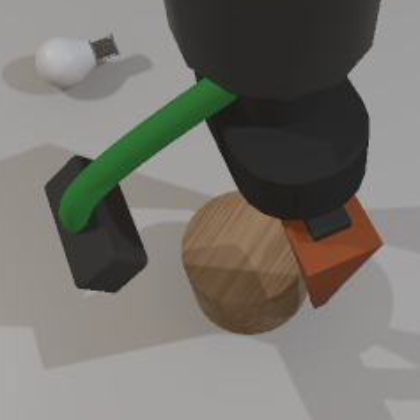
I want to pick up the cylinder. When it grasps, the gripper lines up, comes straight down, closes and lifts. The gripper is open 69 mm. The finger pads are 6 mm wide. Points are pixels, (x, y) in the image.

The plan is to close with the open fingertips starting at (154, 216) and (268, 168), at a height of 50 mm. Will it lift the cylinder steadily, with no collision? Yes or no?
No
